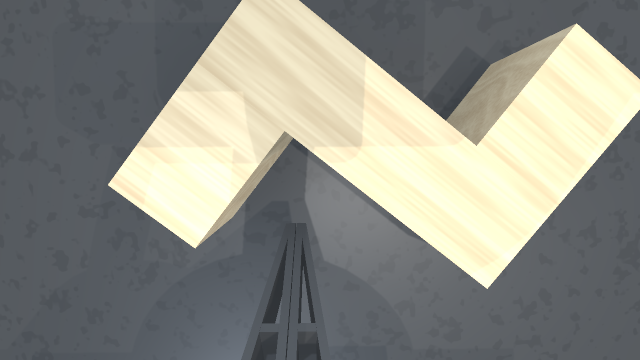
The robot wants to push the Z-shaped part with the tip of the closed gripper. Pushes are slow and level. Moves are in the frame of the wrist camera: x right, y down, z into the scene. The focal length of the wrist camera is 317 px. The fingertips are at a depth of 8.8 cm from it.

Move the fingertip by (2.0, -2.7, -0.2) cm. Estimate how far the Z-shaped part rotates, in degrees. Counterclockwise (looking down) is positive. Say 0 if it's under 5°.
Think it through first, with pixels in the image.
The push goes from (296, 236) to (369, 136).
In the image, it goes mostly up.
The center of mass is at (368, 140).
The push's line passes through the center of mass.
Pushing up, through the center of mass, slides it with almost no turn.
Answer: 0

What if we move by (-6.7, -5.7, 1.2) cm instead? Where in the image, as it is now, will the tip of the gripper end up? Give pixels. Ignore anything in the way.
(86, 47)
